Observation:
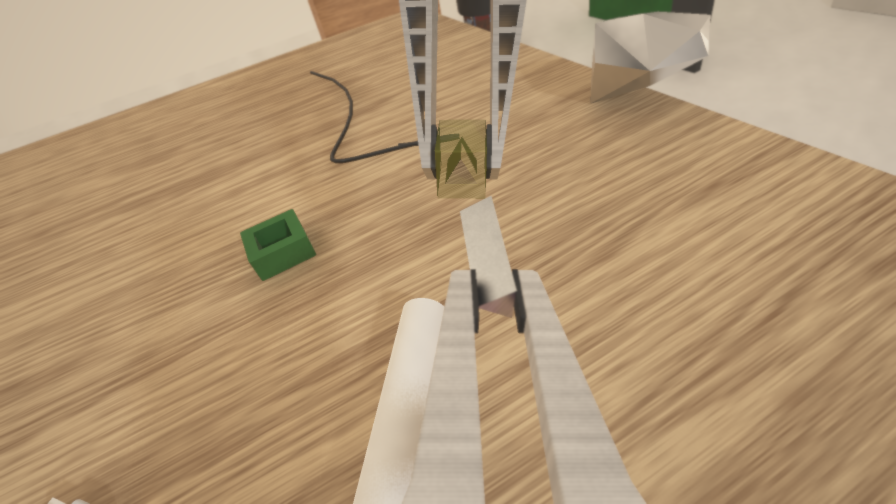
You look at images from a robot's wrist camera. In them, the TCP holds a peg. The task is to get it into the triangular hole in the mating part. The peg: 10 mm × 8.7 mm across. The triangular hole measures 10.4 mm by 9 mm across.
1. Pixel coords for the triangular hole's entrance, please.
[460, 176]
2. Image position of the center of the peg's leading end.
[480, 210]
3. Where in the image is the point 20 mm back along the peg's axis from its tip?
[491, 259]
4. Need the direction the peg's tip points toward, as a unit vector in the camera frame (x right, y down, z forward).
[-0.09, -0.70, 0.71]
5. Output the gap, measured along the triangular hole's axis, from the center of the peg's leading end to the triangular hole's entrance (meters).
0.0197
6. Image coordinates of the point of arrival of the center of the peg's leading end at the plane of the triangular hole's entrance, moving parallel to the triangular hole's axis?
[479, 174]
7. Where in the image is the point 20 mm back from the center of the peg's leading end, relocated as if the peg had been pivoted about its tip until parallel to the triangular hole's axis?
[480, 256]
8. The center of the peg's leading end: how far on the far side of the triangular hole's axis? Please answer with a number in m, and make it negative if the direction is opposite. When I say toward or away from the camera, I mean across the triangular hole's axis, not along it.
-0.0008
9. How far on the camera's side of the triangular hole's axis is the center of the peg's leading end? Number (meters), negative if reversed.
+0.0008
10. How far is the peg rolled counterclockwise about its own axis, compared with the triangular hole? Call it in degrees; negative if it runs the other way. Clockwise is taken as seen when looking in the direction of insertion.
-32
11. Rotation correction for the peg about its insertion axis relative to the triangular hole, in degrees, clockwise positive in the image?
-32
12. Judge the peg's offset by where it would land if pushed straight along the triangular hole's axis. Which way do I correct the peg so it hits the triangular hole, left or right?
left
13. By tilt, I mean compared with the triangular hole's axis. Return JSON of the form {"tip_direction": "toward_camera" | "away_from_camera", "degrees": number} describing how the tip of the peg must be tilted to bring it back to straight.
{"tip_direction": "away_from_camera", "degrees": 4}
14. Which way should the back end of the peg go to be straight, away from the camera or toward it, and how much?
Toward the camera, 4 degrees.
